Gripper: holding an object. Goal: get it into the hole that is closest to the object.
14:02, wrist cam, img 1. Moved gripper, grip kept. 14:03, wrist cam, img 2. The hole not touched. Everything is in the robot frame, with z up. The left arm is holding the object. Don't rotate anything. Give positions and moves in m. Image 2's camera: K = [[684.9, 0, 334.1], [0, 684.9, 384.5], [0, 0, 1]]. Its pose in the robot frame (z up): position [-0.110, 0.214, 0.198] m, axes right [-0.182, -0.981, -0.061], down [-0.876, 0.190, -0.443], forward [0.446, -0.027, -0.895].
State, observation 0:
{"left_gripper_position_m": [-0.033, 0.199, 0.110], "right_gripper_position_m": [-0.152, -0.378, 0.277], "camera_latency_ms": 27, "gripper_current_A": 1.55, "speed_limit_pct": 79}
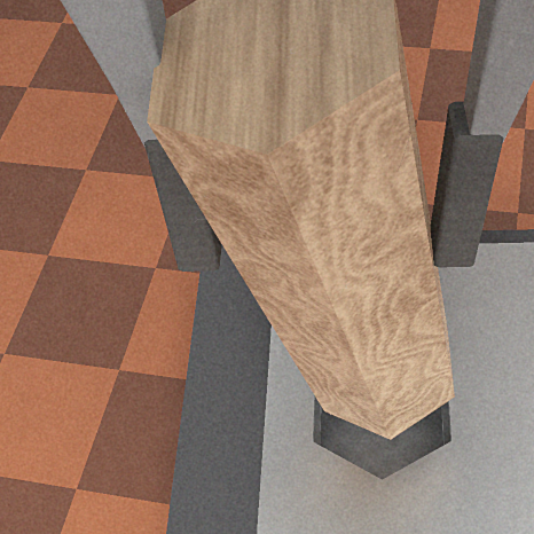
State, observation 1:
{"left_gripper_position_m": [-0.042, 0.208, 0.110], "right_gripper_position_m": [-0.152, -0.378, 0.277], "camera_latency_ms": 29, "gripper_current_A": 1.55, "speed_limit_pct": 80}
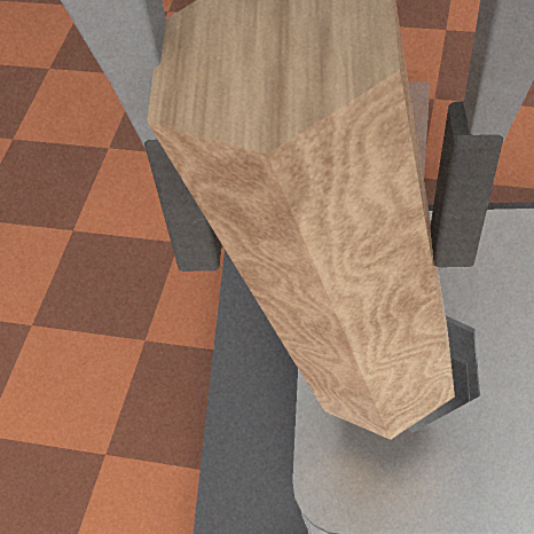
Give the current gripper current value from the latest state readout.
1.55 A
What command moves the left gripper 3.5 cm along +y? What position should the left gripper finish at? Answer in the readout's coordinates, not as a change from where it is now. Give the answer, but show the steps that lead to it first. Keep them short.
Now at [-0.042, 0.208, 0.110]
Move by [0.000, 0.035, 0.000]
x: -0.042 + 0.000 = -0.042
y: 0.208 + 0.035 = 0.243
z: 0.110 + 0.000 = 0.110
So: [-0.042, 0.243, 0.110]
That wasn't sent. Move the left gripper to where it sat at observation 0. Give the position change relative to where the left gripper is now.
[0.009, -0.009, 0.000]
